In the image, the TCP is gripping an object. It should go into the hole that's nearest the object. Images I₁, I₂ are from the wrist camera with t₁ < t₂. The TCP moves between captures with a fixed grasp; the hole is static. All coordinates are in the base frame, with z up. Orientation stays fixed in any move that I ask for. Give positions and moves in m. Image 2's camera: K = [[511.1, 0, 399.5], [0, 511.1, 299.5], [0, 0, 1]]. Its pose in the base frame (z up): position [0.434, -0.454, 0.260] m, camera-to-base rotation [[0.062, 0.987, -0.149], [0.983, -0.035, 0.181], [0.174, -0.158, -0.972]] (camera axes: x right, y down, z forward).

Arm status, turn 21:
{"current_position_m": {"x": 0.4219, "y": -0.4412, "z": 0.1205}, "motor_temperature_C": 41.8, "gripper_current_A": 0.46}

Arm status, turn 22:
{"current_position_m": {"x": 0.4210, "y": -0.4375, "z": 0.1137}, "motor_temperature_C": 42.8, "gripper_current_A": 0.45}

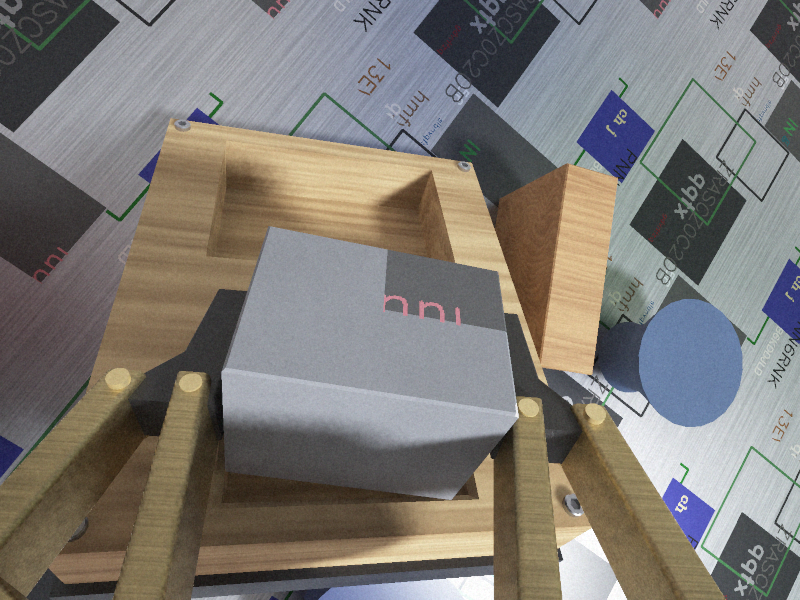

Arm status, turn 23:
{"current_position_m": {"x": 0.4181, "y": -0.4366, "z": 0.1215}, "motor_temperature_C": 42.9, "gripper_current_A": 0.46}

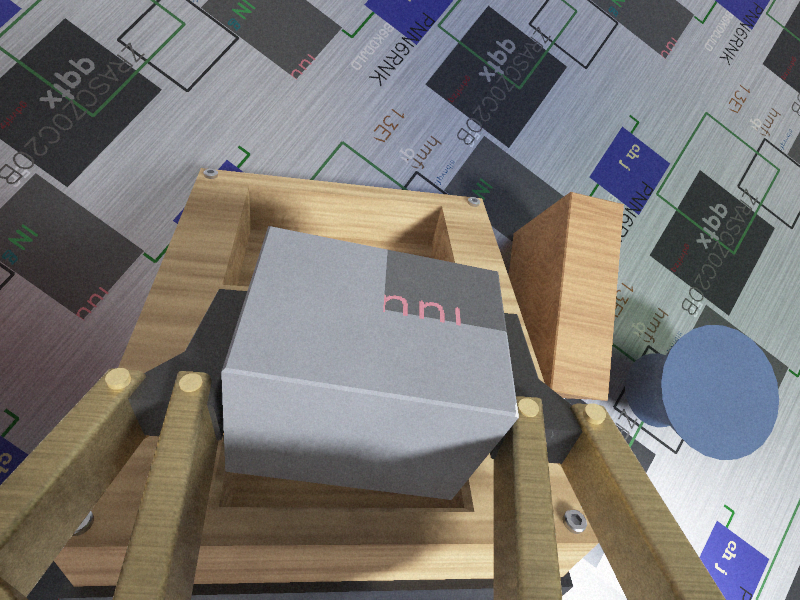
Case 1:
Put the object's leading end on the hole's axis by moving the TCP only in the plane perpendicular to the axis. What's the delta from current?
{"x": -0.0013, "y": 0.0002, "z": -0.0010}

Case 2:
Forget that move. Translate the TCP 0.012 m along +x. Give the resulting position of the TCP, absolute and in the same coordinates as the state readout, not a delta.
{"x": 0.4301, "y": -0.4366, "z": 0.1215}
